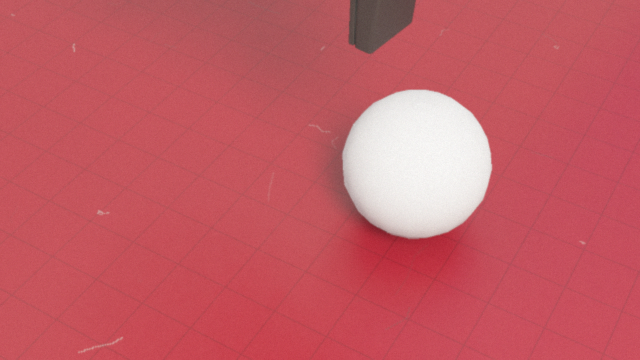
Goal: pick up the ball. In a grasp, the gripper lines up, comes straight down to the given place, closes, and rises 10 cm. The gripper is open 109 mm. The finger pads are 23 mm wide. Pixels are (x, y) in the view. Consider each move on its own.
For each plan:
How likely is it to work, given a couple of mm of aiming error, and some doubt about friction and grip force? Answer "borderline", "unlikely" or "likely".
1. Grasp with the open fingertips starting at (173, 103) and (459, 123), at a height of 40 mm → unlikely
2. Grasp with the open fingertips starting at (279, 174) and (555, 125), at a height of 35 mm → borderline
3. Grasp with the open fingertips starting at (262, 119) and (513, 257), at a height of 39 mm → unlikely
